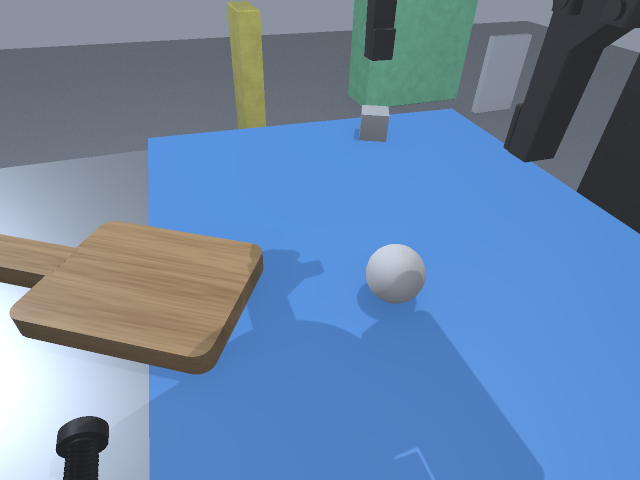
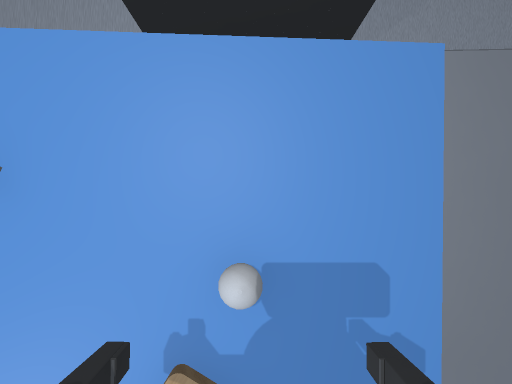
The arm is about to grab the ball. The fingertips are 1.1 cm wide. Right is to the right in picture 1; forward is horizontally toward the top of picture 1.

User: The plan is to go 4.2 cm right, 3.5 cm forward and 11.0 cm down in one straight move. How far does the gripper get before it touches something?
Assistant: All the way
